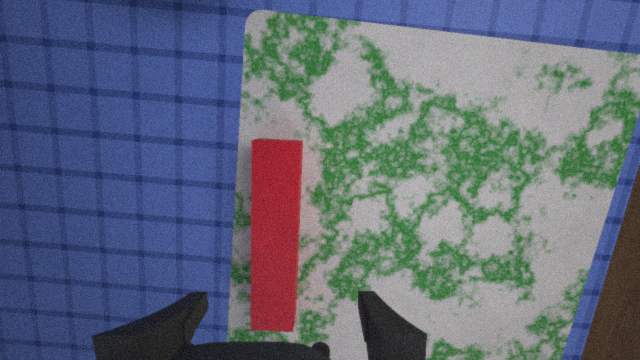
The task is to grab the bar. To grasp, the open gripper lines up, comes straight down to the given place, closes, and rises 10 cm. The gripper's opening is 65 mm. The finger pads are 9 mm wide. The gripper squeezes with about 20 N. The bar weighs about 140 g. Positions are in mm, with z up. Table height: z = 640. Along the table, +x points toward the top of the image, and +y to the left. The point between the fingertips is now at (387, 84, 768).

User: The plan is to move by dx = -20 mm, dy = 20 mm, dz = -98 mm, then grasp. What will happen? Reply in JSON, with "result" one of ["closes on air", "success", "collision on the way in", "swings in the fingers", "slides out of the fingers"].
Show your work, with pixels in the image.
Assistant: Open fingertips: (233, 247) and (316, 246)
Their height above the table: 30 mm
Way in: clear.
Between the pads: nothing. They close 3 mm short of it.
Answer: {"result": "closes on air"}

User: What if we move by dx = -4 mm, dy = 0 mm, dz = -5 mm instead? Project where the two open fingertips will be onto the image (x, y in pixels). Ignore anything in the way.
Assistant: (213, 300) and (356, 299)

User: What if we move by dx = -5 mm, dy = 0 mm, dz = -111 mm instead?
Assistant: (261, 224) and (341, 223)
